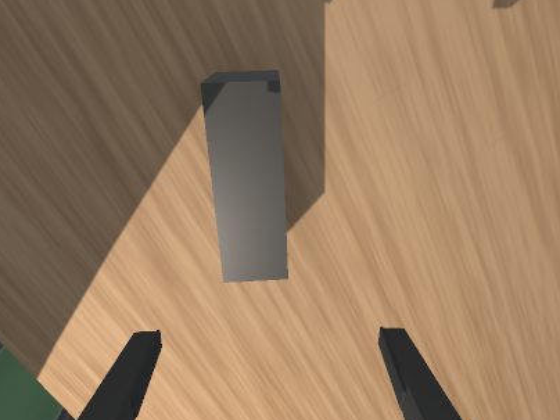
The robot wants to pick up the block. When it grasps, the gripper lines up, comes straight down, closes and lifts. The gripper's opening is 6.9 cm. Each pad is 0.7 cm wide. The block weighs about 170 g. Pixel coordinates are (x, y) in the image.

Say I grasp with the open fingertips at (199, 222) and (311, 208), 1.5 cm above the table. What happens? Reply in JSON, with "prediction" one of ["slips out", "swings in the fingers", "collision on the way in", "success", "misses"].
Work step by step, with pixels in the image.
Way in: clear.
The fingers overlap it by 3.6 cm from their tips.
Width at the pads: 3.5 cm
Once gripped, the pads press on it about 5° from head-on.
Weight: about 170 g
Center of mass: (251, 174), 3.1 cm horizontally from the middle of where it's gripped
The pads can hold that.
Answer: {"prediction": "success"}
